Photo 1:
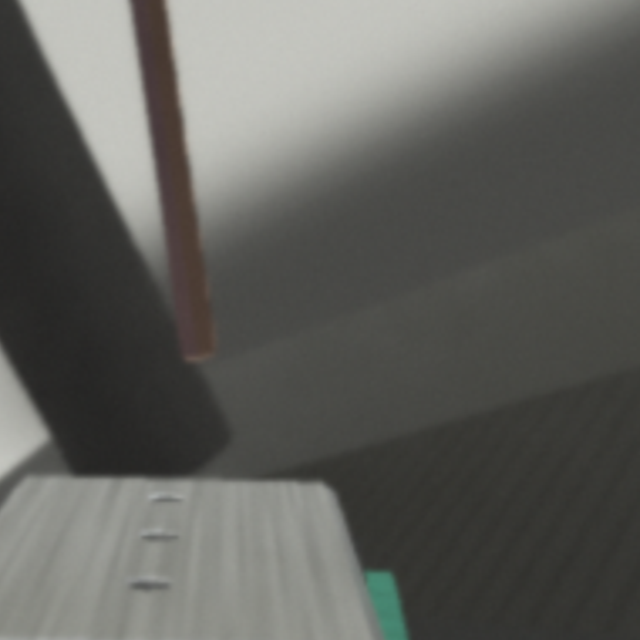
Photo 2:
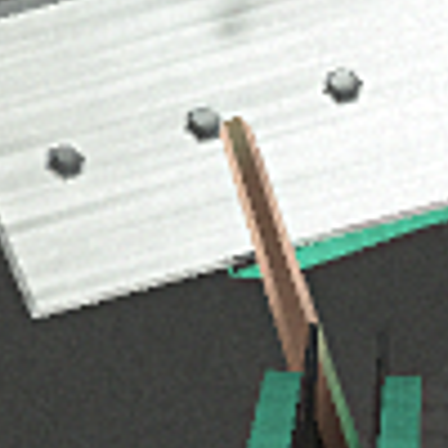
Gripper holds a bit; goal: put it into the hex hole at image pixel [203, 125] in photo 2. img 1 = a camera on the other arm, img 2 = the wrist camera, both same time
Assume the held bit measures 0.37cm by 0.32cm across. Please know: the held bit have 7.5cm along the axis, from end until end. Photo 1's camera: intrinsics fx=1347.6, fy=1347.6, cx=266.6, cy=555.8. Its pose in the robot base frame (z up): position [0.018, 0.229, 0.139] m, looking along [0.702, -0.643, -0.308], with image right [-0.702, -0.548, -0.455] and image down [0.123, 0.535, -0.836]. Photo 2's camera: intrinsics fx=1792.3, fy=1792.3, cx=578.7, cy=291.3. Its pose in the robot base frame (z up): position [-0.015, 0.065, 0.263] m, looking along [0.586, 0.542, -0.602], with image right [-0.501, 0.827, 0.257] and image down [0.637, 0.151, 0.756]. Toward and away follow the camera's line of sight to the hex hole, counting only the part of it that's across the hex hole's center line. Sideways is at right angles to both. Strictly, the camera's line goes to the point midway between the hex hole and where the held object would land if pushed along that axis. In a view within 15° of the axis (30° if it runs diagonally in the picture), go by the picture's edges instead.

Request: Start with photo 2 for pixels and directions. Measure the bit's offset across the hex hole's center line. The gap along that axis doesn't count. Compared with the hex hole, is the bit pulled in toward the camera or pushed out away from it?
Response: Pulled in
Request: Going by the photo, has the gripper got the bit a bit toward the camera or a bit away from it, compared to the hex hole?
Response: A bit toward the camera, 8 mm.
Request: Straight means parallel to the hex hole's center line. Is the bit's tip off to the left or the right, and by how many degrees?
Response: The left, 13°
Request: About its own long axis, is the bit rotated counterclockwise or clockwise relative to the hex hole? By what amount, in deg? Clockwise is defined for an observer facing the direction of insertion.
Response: Can't tell exactly from this view: probably between 31° clockwise and 4° counterclockwise. A closer look or another angle would help.
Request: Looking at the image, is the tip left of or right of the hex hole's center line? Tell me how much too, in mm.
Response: Right, 4 mm
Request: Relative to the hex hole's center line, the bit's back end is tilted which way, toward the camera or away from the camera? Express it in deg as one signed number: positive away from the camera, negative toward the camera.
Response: 1
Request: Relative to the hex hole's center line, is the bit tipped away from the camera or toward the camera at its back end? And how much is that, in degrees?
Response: Away, 1°
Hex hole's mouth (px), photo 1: [158, 535]
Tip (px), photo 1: [199, 354]
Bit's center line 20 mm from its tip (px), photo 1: [168, 139]
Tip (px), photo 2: [235, 129]
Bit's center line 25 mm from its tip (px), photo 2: [267, 230]
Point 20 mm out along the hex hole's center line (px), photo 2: [184, 181]
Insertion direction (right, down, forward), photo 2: [-0.08, -0.40, 0.91]
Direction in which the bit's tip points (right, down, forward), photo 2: [-0.29, -0.48, 0.83]
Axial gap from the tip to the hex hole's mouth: 20 mm
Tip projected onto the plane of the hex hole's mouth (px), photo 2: [250, 78]
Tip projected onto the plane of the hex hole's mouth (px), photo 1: [196, 554]
